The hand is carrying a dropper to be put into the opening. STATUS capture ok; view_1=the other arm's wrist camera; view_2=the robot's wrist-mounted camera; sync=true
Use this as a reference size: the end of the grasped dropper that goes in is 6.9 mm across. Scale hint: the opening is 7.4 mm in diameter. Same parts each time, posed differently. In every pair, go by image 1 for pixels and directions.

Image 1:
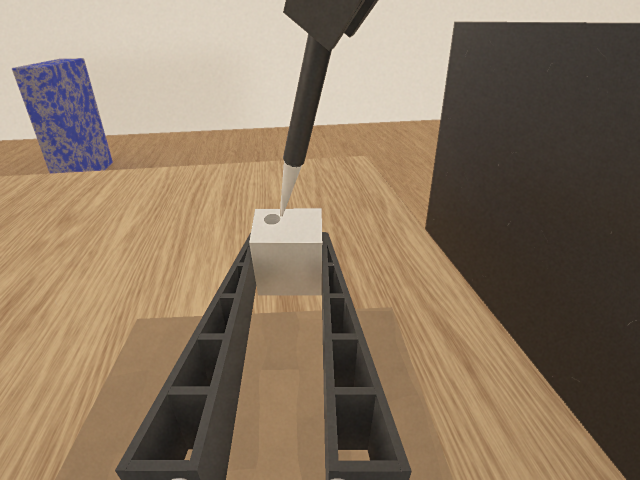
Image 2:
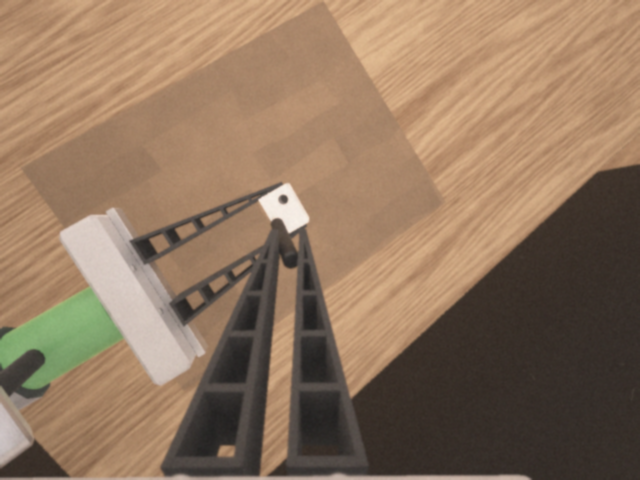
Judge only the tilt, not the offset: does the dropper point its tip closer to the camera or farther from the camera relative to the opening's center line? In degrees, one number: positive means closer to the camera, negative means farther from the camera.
3.1
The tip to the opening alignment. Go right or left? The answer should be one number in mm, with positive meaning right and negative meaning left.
-4

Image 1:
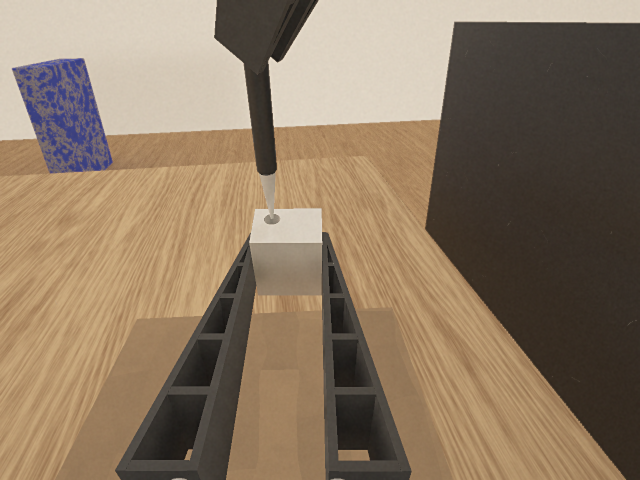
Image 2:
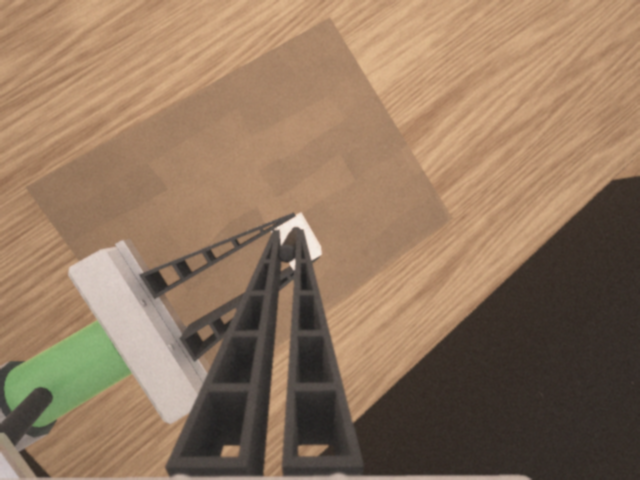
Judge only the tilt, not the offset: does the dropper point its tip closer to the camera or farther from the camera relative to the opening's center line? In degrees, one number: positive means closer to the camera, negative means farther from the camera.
0.0
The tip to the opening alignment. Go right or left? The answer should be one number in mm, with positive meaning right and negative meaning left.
0

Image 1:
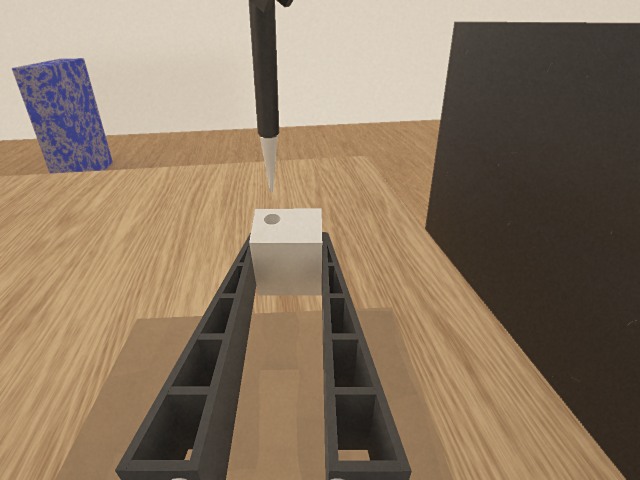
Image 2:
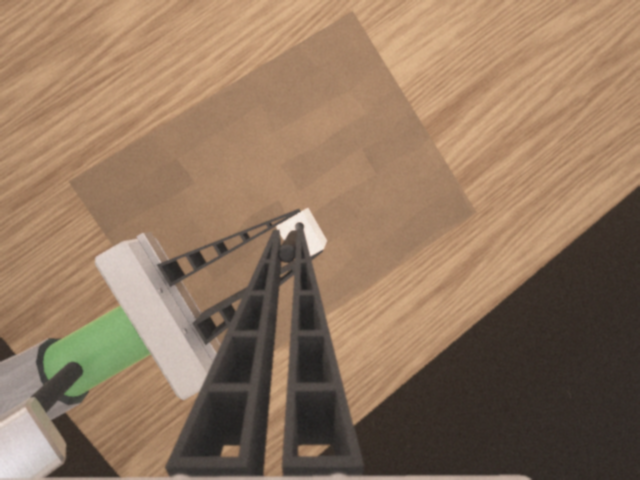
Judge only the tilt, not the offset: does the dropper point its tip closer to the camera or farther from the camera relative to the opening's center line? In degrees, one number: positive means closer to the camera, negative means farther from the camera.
5.3
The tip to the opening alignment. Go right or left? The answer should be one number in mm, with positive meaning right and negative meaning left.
-1

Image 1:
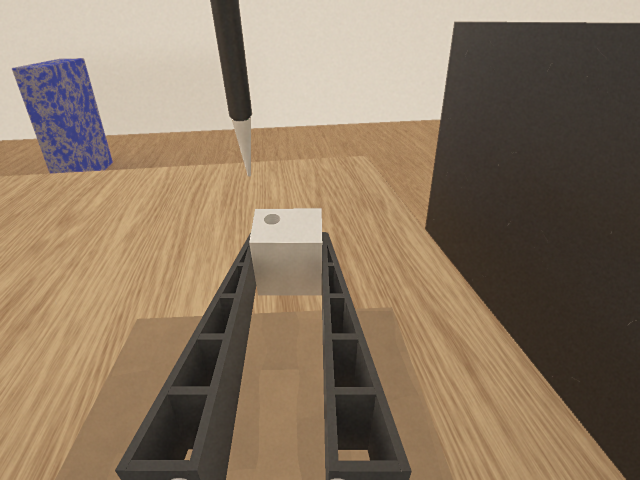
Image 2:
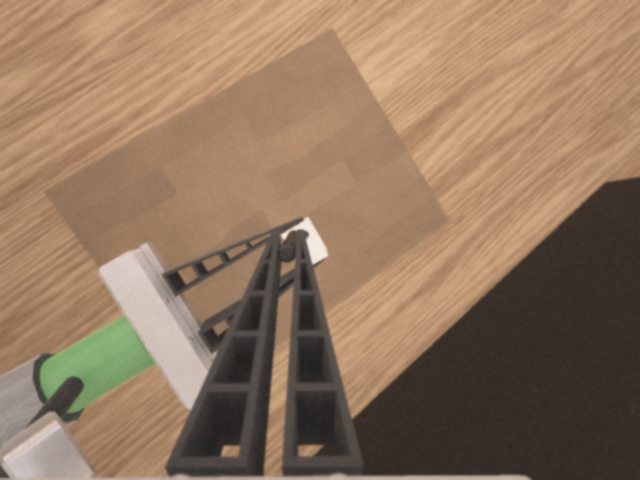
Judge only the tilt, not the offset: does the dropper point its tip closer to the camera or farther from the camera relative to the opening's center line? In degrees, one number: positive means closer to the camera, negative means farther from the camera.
0.0
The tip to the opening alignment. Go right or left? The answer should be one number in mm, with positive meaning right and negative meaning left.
7
